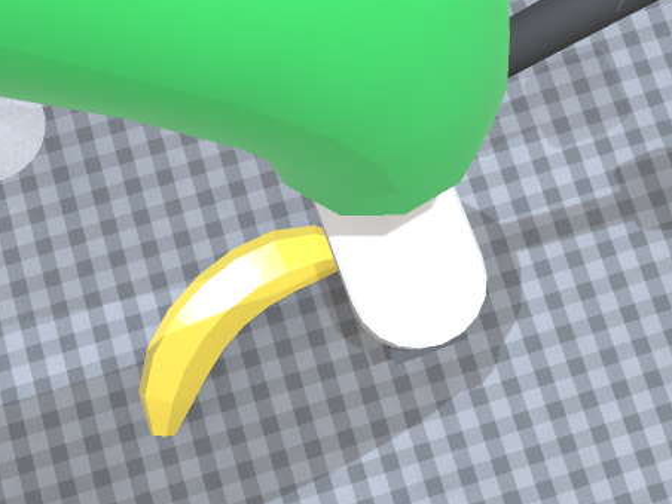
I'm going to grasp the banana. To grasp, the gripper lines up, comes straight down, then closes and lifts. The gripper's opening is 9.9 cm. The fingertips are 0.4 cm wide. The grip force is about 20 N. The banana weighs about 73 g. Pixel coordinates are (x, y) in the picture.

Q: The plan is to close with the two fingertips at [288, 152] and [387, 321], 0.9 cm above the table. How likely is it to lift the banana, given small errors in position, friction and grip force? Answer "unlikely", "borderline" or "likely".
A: borderline
